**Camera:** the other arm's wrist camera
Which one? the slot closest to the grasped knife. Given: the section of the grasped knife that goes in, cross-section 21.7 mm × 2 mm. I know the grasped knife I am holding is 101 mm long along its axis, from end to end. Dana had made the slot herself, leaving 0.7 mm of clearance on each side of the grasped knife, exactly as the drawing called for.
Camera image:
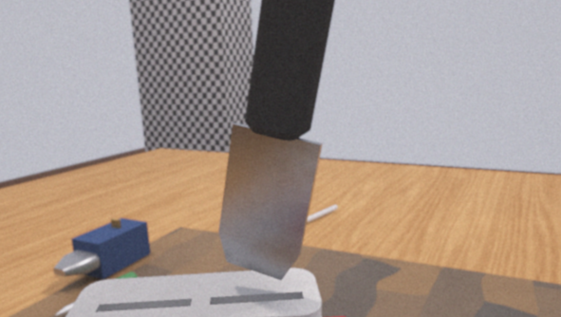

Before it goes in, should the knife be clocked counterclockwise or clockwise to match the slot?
counterclockwise
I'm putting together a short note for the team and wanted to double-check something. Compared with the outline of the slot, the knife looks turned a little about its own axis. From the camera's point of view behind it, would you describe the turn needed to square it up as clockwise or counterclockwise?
Counterclockwise
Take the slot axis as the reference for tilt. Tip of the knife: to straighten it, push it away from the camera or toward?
Toward
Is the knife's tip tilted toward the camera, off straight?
No.
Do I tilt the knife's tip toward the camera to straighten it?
Yes.
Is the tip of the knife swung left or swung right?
It's swung left.
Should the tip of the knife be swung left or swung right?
It should be swung right.
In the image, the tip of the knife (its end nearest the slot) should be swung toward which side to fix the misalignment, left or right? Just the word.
right
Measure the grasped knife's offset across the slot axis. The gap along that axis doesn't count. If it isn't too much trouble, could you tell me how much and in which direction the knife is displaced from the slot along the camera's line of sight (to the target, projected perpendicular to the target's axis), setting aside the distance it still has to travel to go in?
5.6 mm away from the camera
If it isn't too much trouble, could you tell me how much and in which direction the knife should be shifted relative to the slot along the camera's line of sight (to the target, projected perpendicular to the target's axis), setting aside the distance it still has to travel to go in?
5.6 mm toward the camera
